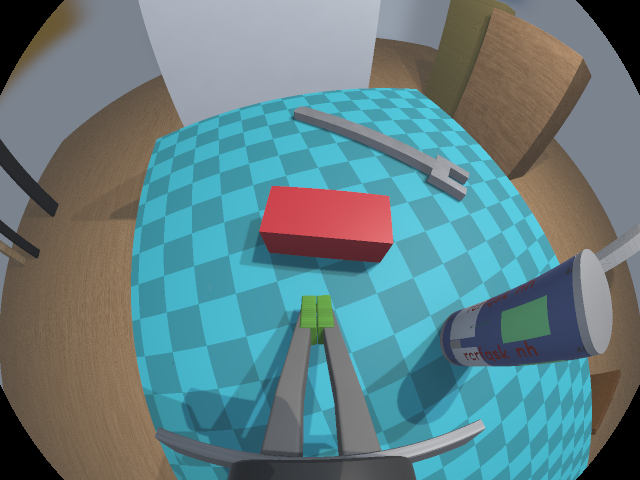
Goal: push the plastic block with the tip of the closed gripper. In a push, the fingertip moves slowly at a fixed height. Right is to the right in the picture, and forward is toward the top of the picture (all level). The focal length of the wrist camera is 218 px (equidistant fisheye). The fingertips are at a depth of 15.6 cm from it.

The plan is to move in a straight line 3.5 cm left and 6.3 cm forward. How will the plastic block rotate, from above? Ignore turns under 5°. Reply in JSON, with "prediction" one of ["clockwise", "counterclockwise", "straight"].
{"prediction": "clockwise"}

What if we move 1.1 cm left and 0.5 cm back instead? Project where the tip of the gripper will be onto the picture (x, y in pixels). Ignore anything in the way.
(301, 311)

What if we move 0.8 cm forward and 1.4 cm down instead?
(316, 297)
